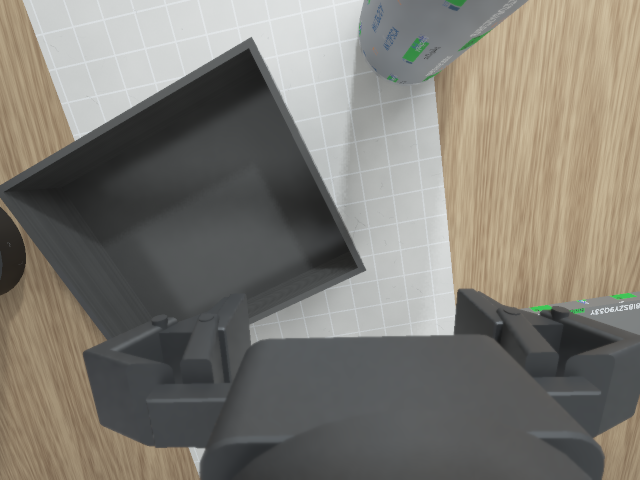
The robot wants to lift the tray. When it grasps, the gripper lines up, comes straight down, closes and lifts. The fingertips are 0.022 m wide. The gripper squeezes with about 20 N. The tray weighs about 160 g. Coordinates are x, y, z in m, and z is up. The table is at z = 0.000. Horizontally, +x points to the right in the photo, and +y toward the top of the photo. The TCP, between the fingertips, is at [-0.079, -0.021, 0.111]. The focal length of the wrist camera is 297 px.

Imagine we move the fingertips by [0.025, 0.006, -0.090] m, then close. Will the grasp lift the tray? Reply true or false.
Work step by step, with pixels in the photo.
Open fingertips: [316, 247] and [435, 244]
Their height above the table: 0.021 m
Way in: clear.
The fingers overlap it by 0.022 m from their tips.
Width at the pads: 0.014 m
Once gripped, the pads press on it about 10° from head-on.
Weight: about 160 g
Center of mass: [204, 222], 0.105 m horizontally from the middle of where it's gripped
The pads can hold that.
Answer: true
